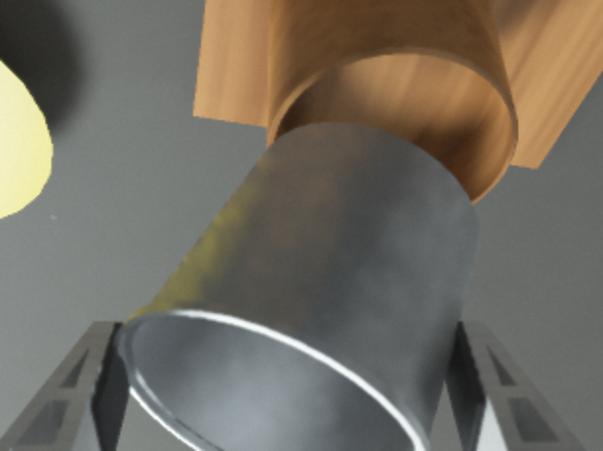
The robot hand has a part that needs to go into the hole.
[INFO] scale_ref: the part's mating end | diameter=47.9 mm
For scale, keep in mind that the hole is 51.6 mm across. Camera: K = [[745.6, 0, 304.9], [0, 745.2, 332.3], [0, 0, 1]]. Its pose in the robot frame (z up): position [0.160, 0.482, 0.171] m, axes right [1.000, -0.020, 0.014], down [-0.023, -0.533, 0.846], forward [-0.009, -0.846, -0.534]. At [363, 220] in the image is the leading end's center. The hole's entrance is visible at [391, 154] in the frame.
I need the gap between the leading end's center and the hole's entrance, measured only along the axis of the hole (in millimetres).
19.1

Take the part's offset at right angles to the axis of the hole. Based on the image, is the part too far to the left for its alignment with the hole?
Yes

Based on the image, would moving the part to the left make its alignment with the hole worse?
Yes

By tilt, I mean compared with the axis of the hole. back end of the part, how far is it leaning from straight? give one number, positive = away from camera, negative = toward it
-5°

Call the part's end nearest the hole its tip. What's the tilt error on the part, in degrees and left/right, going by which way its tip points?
22° right

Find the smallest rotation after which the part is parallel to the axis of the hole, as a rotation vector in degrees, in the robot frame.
[2, 23, 0]

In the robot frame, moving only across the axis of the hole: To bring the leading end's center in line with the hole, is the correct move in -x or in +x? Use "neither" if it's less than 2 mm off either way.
+x

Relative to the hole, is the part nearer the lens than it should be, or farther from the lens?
Nearer

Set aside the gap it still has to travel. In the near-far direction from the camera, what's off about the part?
It's too near the camera.

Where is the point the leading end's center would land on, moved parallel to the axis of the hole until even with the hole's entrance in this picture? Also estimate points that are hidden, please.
[358, 152]

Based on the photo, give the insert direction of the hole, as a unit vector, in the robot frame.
[0.00, 0.00, -1.00]

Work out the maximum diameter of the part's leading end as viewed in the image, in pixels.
237

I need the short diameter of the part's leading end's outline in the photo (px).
158

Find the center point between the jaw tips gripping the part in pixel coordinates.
[289, 350]

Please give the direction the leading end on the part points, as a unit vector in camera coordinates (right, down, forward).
[0.38, -0.77, 0.52]

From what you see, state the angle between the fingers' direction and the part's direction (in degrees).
29

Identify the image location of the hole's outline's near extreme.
[384, 55]

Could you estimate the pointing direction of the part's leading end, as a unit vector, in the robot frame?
[0.39, -0.04, -0.92]

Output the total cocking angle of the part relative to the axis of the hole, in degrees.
23
